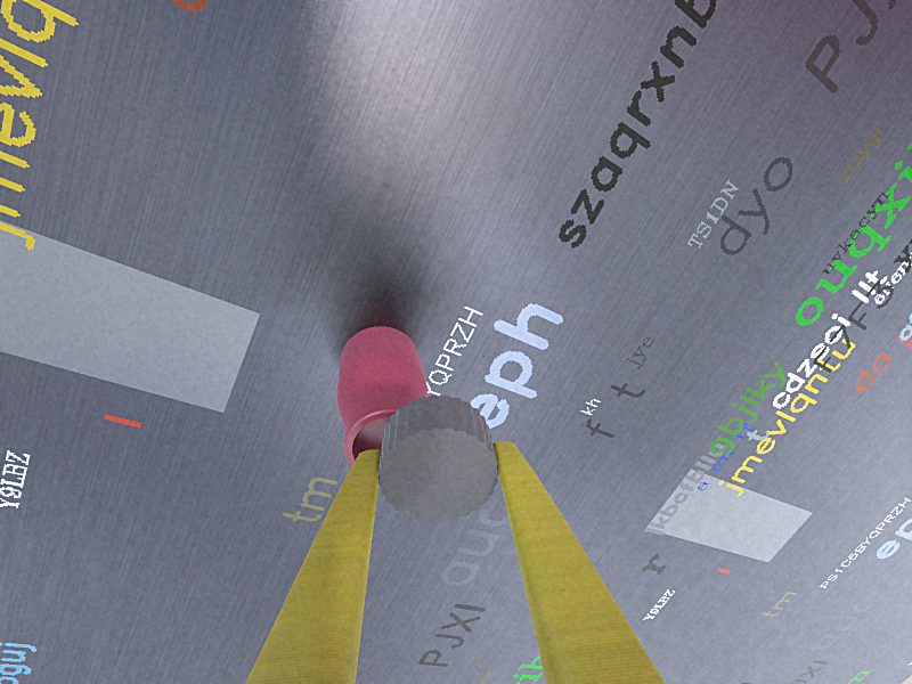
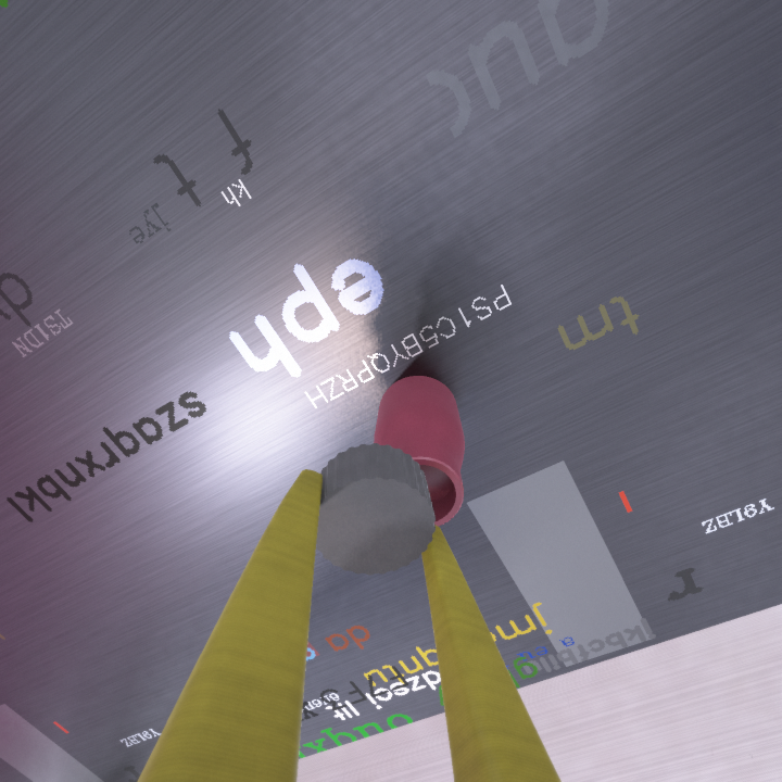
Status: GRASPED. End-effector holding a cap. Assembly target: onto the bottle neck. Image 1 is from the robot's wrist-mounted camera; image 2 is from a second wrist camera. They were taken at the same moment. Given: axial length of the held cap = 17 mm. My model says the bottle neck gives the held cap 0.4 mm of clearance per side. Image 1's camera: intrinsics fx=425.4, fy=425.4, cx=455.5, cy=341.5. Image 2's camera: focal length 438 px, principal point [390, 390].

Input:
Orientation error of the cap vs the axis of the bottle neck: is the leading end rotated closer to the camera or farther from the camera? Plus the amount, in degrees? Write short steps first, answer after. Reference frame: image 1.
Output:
If it were straight, the cap would be seen about 37° from end-on
It's seen about 38° from end-on
Its back end leans 38 - 37 = 1° farther from the camera, so its leading end points closer to the camera
So: 1° closer
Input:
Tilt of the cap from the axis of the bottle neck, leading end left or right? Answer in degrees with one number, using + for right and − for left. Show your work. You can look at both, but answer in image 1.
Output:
Leading end at [437, 440]
10 mm back along its center line: [438, 461]
If it were straight, that would be at [442, 460]
The difference has a component of 4.4 px left
At about 3.4 px/mm, that's 4.4 / 3.4 = 1.3 mm
Its back end leans asin(1.3 / 10) = 7° that way, so its leading end points right
So: 7
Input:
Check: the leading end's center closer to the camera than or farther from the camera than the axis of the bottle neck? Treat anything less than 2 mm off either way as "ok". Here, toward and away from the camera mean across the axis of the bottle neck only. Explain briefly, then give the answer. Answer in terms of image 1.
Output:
Image 1: leading end at [437, 440], bottle neck at [388, 447]
Image 2: leading end at [371, 490], bottle neck at [420, 495]
Let g be the gap along the axis, d the offset away from image 1's camera, and s the offset to the right in image 1
s ≈ 15.6 mm
In image 1 it looks -0.1 mm out along the axis: 0.6 g + 0.8 d - 0.07 s = -0.1
In image 2 it looks -1.6 mm out along the axis: 0.58 g - 0.71 d - 0.4 s = -1.6
Solving: g = 5.0 mm, d = -2.5 mm
So: closer
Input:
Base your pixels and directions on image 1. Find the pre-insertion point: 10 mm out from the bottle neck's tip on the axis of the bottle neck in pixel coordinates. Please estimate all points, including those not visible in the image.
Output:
[390, 467]
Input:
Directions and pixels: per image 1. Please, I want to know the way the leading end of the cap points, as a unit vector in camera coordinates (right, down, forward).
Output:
[-0.07, -0.41, 0.91]
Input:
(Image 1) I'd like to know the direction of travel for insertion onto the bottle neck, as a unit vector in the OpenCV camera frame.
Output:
[-0.20, -0.39, 0.90]
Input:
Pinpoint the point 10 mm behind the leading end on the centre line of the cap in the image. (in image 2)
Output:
[373, 512]
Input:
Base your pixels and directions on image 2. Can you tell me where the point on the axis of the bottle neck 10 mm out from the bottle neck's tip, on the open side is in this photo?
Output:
[420, 515]
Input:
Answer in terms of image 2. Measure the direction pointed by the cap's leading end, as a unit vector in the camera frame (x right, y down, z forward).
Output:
[-0.07, -0.41, 0.91]
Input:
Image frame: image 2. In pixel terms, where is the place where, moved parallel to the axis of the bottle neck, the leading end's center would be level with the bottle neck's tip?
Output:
[373, 481]
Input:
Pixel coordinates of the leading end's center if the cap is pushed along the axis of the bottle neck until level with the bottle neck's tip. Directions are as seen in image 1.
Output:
[434, 431]
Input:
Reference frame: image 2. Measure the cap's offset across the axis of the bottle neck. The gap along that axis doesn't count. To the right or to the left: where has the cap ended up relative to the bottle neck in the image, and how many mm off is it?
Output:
To the left, 15.2 mm
